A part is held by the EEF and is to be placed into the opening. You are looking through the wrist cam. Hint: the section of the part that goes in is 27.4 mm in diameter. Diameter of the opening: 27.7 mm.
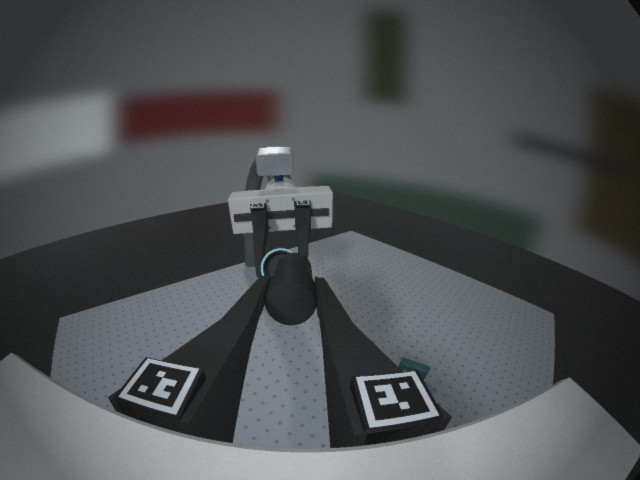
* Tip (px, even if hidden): [294, 268]
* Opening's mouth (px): [280, 267]
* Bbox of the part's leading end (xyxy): [277, 252, 310, 284]
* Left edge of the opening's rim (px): [263, 267]
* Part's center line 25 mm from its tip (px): [292, 280]
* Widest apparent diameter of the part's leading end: 33 px
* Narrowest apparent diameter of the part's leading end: 31 px
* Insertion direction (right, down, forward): [-0.07, 0.25, 0.96]
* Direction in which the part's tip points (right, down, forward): [-0.04, -0.23, 0.97]
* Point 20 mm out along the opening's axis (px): [279, 263]
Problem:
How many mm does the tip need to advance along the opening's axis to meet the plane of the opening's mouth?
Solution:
Hard to tell from nearly end-on: about 1 to 22 mm. A side view would settle it.
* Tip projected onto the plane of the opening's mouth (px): [294, 270]
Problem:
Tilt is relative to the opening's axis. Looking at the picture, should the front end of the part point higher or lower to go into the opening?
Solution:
lower
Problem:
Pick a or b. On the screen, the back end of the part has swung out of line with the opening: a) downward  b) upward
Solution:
a
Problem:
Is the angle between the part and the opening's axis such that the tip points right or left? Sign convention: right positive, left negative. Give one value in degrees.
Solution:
2
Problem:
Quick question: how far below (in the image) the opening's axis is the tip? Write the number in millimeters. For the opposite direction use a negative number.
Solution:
2.0
